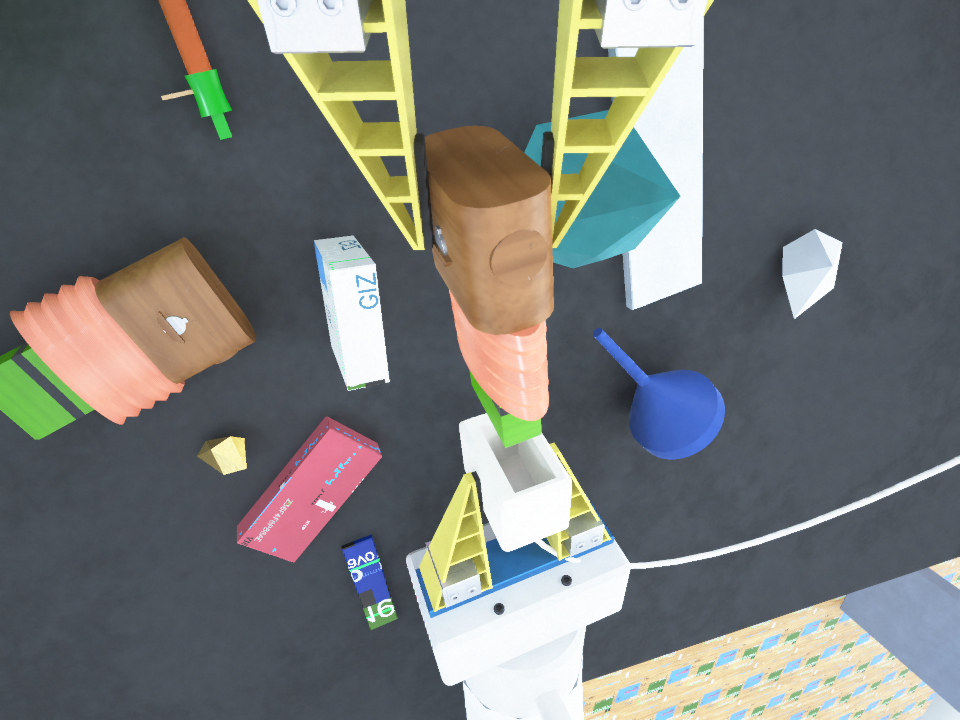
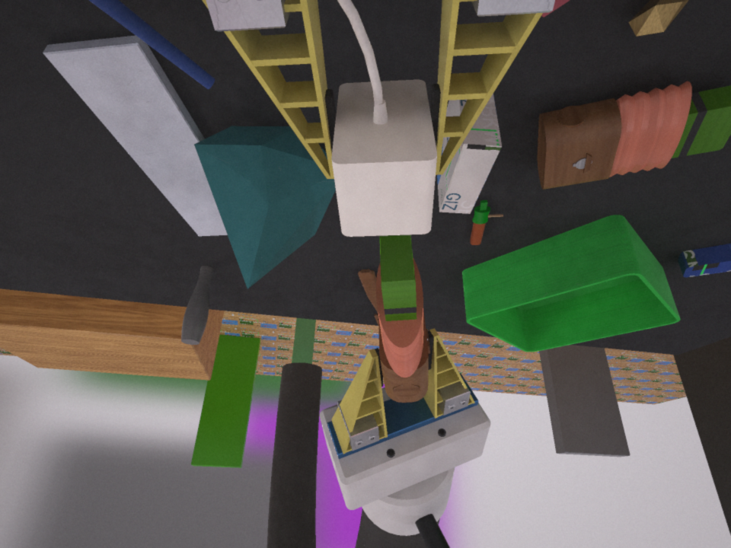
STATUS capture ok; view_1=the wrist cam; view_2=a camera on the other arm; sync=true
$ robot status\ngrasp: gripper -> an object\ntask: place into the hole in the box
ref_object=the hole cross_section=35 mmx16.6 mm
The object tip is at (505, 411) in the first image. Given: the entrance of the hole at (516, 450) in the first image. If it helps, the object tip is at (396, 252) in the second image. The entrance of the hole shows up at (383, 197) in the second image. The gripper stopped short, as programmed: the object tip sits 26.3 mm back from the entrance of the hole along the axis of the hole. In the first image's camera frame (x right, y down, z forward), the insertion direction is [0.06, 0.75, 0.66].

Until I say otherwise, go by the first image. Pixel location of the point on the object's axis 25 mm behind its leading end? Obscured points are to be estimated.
(499, 358)

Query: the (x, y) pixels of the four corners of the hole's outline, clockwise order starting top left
(479, 426), (517, 413), (556, 477), (514, 493)

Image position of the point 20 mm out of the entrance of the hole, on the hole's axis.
(514, 415)

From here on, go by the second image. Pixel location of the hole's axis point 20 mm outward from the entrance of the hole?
(384, 237)

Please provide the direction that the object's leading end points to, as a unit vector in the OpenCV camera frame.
[-0.11, -0.65, -0.76]

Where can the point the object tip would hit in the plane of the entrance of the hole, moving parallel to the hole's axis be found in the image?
(395, 201)

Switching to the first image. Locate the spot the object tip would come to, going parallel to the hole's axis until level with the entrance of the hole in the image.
(507, 459)

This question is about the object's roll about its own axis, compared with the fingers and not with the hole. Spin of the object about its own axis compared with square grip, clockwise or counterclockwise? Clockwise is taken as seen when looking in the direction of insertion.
counterclockwise

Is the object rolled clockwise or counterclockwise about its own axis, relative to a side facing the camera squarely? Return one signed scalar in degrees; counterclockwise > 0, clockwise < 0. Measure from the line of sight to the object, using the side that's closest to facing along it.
18

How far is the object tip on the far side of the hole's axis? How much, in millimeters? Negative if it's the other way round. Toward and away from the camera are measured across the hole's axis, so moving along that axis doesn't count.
-4

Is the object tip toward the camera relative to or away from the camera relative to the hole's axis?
toward

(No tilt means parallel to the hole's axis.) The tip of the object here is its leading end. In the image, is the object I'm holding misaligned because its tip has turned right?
Yes

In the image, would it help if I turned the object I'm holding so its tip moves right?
No

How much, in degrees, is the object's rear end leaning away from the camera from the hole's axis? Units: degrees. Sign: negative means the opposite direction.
-1
